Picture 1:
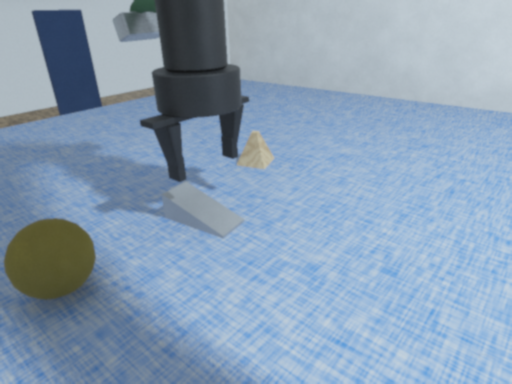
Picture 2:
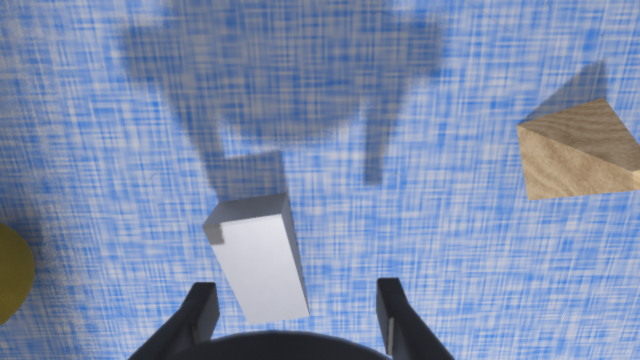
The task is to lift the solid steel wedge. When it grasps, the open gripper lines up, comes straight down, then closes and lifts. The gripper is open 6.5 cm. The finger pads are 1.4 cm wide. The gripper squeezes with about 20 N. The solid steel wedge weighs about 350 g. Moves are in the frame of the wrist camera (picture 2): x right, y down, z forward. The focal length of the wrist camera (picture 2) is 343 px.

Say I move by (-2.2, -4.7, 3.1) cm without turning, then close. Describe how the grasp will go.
A finger catches its edge, and pushes it aside.

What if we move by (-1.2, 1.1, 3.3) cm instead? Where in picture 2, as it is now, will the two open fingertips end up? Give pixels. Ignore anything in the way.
(215, 298) and (342, 295)

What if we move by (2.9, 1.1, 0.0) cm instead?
(288, 324) and (446, 320)

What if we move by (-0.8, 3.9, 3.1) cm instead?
(221, 355) and (350, 352)

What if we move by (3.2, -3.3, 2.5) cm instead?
(300, 213) and (434, 210)

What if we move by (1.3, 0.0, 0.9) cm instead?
(253, 291) and (401, 288)

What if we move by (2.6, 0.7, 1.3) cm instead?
(284, 304) and (428, 300)

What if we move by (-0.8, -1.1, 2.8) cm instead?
(219, 257) and (350, 254)
